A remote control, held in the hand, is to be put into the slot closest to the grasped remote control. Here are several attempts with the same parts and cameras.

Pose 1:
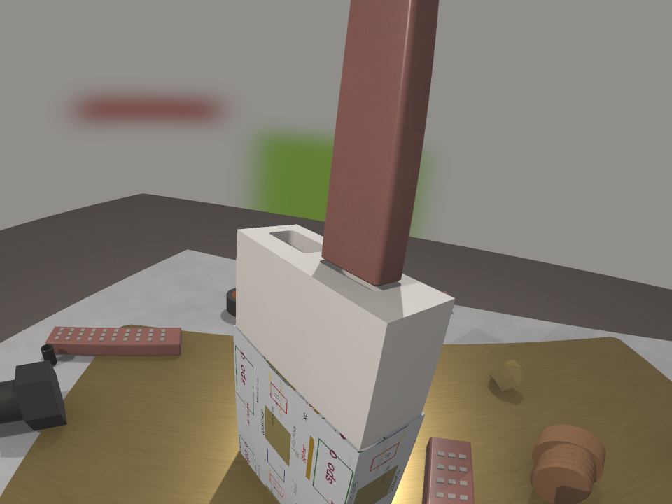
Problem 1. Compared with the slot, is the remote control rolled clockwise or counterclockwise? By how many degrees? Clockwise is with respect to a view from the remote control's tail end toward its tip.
0°
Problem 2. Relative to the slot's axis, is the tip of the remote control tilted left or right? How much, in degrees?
0°
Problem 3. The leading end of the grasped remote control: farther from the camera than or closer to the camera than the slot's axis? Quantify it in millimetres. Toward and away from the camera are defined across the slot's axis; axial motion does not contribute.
0 mm
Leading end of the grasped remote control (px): (359, 269)
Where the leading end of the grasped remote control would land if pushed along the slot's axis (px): (358, 272)
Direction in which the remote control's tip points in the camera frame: [-0.11, 0.95, 0.31]

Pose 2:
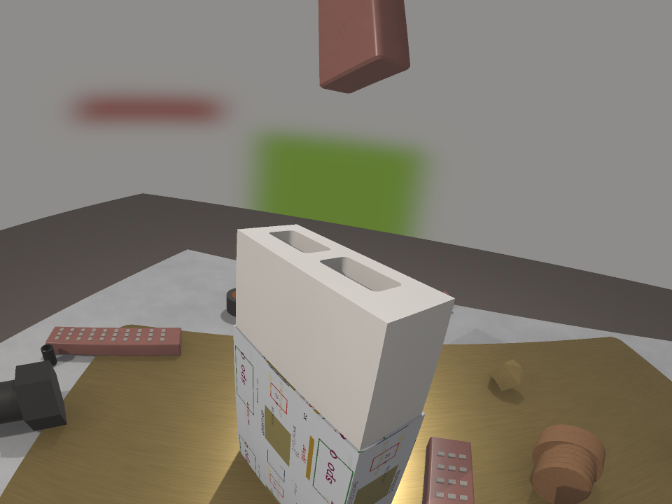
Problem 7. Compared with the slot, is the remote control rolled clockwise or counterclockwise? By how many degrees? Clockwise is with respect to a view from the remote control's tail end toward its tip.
Clockwise, 4°
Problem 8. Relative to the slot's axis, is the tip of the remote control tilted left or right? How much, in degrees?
Right, 9°
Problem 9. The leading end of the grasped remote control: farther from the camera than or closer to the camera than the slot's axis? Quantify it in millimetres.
Closer, 7 mm
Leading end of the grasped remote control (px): (362, 78)
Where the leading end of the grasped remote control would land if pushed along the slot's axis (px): (338, 277)
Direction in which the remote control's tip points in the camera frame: [0.02, 1.00, 0.10]

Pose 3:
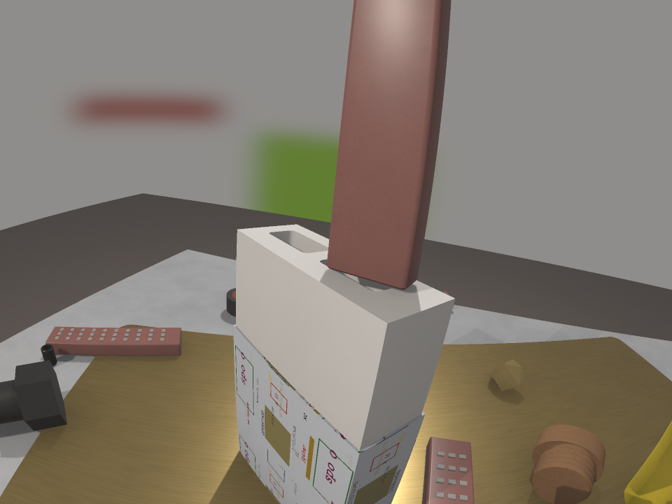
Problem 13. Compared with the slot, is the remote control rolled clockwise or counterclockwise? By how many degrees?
Counterclockwise, 21°
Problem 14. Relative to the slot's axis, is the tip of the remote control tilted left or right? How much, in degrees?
Right, 1°
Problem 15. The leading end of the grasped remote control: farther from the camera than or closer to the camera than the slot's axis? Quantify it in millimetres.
Closer, 3 mm
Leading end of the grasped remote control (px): (371, 274)
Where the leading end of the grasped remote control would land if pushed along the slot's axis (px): (370, 277)
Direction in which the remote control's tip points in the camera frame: [-0.10, 0.95, 0.29]

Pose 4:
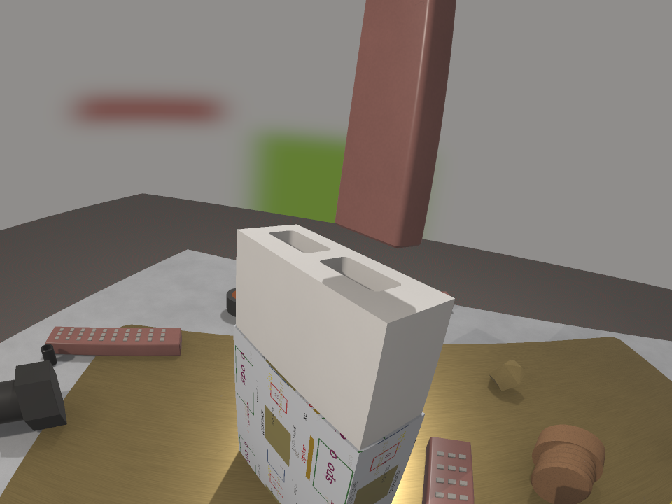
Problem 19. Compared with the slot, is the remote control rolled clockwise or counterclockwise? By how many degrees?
0°
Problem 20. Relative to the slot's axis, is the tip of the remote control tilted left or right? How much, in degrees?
Left, 1°
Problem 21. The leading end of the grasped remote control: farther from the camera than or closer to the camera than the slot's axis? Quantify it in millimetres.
Closer, 4 mm
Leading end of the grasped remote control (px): (375, 234)
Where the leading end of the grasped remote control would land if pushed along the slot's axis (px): (369, 277)
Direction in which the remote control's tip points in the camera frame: [-0.13, 0.95, 0.28]

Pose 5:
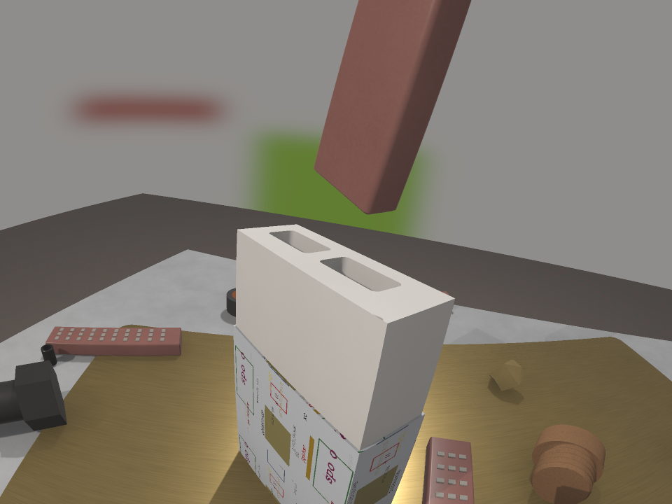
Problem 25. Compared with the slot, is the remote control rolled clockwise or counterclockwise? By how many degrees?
0°
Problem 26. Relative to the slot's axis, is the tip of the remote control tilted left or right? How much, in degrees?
Left, 10°
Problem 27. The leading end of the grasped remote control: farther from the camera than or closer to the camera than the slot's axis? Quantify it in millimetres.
Closer, 5 mm
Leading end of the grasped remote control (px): (352, 189)
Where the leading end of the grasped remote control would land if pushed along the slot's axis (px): (341, 275)
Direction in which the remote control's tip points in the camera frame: [-0.25, 0.78, 0.57]

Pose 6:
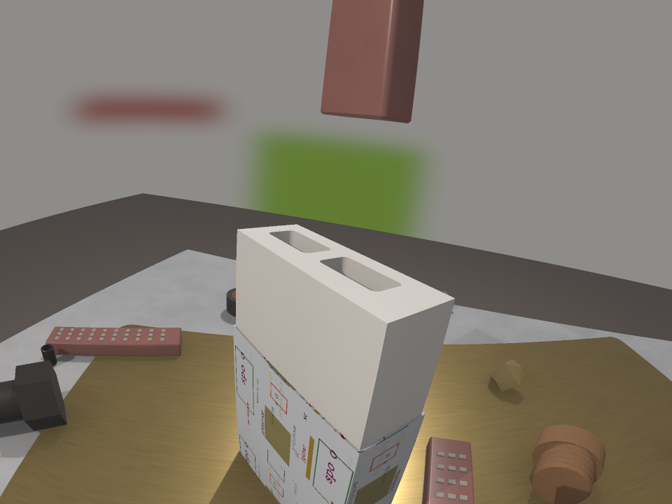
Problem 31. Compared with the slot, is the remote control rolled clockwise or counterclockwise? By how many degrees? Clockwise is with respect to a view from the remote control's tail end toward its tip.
0°
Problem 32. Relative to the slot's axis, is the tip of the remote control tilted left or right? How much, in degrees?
0°
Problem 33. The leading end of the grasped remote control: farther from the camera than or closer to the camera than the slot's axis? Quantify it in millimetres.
Closer, 5 mm
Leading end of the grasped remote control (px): (363, 117)
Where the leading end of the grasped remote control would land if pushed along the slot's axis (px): (343, 274)
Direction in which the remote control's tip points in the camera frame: [-0.10, 0.93, 0.34]

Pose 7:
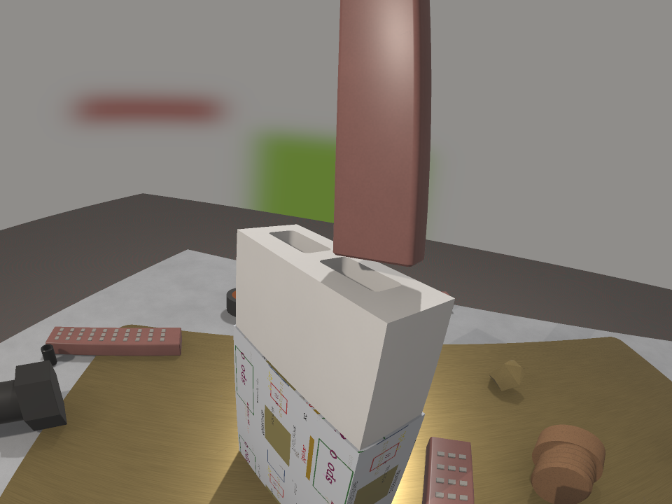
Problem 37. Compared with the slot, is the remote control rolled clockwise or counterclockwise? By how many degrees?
Counterclockwise, 18°
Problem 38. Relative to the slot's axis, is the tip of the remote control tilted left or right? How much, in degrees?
Right, 6°
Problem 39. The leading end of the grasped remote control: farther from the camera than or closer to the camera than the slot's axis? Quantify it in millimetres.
Closer, 2 mm
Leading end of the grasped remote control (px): (377, 257)
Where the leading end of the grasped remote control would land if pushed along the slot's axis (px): (375, 276)
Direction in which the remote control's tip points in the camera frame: [-0.03, 0.98, 0.20]

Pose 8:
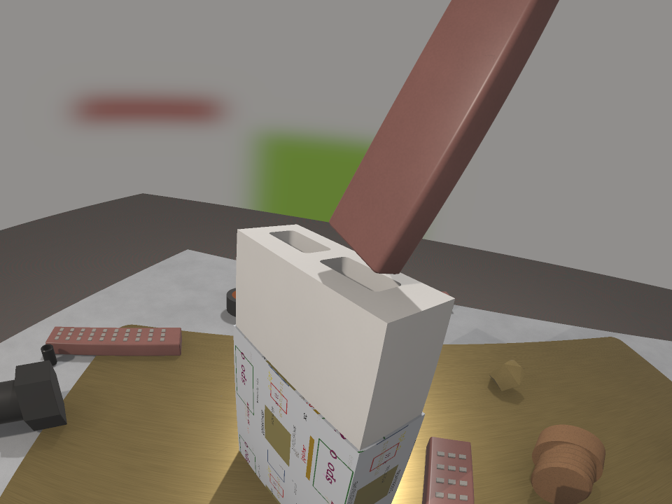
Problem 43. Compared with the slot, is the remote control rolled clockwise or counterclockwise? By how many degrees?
0°
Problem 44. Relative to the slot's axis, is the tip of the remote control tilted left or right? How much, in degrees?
Left, 21°
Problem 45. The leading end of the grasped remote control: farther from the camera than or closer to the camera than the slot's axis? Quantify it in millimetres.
0 mm
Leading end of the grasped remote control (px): (362, 248)
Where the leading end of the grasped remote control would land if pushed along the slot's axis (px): (358, 272)
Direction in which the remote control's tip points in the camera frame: [-0.45, 0.80, 0.39]
